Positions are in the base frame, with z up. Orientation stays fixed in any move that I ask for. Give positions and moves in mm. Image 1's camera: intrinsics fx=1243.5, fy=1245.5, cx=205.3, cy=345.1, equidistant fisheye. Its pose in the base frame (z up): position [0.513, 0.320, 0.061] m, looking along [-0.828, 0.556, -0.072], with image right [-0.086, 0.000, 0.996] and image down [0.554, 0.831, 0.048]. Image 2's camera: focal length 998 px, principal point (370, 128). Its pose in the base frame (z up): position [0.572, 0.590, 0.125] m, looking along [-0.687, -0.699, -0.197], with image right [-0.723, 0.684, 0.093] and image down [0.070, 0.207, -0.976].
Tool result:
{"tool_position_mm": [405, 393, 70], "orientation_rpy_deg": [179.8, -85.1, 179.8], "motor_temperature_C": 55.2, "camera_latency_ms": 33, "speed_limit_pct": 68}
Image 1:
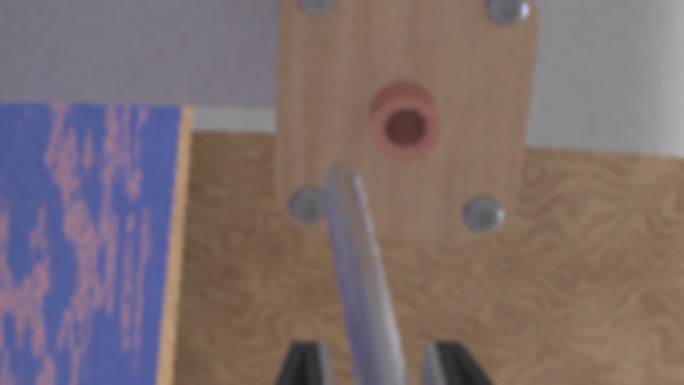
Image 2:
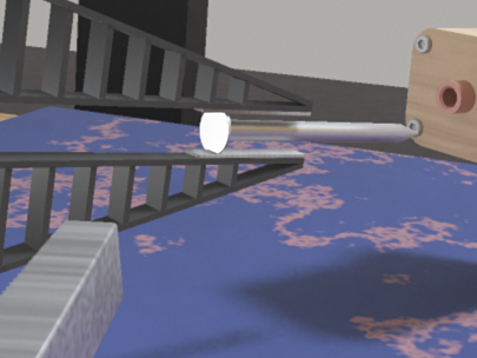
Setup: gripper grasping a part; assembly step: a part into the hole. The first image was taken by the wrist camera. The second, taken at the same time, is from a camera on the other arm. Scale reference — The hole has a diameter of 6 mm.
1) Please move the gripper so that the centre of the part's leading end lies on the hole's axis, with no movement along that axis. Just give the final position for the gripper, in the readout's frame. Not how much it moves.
[405, 393, 80]
